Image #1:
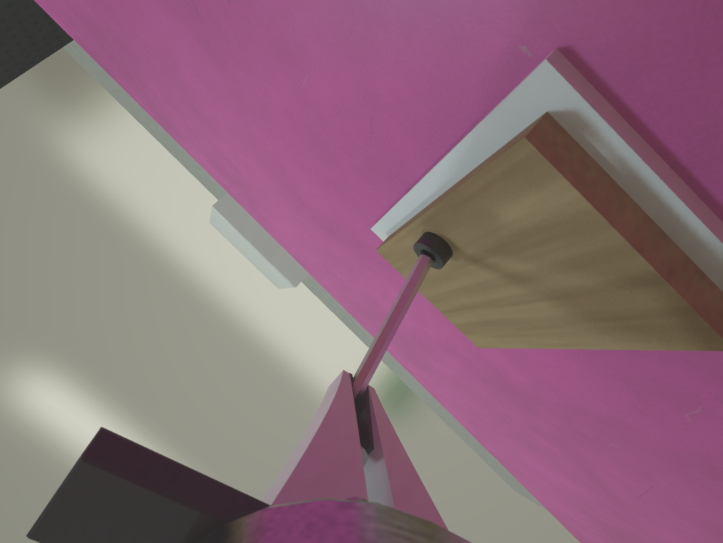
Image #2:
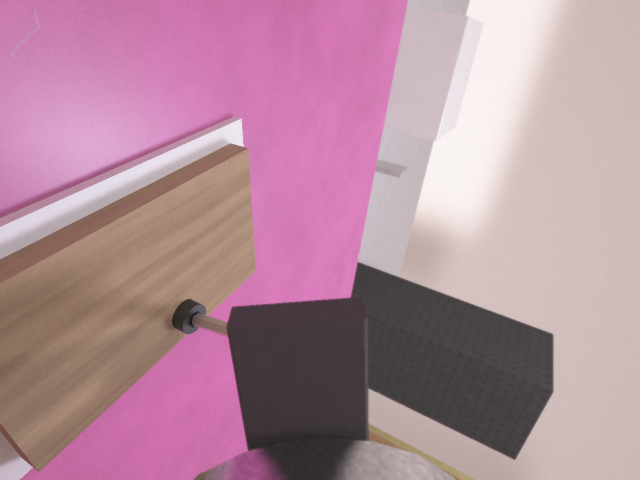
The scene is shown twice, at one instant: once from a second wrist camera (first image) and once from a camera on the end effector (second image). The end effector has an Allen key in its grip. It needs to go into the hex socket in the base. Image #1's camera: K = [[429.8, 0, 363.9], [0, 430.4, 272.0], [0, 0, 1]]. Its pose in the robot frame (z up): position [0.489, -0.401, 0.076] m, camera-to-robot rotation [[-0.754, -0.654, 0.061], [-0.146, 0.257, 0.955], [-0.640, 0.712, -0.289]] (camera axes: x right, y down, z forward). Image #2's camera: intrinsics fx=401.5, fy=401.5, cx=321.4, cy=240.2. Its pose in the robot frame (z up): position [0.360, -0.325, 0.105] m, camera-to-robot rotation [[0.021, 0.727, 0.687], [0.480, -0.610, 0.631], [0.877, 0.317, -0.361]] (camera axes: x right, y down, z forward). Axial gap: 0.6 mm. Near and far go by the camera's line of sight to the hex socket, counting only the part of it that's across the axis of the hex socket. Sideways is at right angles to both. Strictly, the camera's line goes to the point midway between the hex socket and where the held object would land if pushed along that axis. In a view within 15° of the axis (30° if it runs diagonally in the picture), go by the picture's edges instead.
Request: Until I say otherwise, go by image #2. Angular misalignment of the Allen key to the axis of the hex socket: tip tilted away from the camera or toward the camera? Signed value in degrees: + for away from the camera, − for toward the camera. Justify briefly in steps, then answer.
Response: If it were straight, the Allen key would be seen about 57° from end-on
It's seen about 48° from end-on
Its back end leans 57 - 48 = 9° toward the camera, so its tip points away from the camera
So: +9
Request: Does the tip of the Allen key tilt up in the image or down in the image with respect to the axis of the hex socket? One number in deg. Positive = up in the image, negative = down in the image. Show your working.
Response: Tip at (196, 319)
10 mm back along its center line: (216, 325)
If it were straight, that would be at (216, 329)
The difference has a component of 3.1 px up in the image
At about 2.85 px/mm, that's 3.1 / 2.85 = 1.1 mm
Its back end leans asin(1.1 / 10) = 6° that way, so its tip points down in the image
So: -6
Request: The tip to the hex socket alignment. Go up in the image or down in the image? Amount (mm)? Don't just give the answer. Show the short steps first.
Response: Tip at (196, 319), hex socket at (194, 319)
Gap along the axis ≈ 0.6 mm
Pushed straight in, it lands at (195, 318)
Its miss has a component of 0.5 px up in the image
Scale that way ≈ 2.78 px/mm
Offset = 0.5 / 2.78 = 0.2 mm
So: 0.2 mm down
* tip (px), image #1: (426, 257)
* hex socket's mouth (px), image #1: (427, 256)
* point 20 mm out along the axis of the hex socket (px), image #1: (390, 300)
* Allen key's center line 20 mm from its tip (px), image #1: (398, 310)
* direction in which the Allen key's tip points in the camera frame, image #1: [0.48, -0.83, 0.26]
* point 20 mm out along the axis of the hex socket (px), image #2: (237, 340)
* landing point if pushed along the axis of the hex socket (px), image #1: (427, 256)
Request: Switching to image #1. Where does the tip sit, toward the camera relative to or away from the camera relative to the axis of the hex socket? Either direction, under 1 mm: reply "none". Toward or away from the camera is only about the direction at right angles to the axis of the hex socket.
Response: none
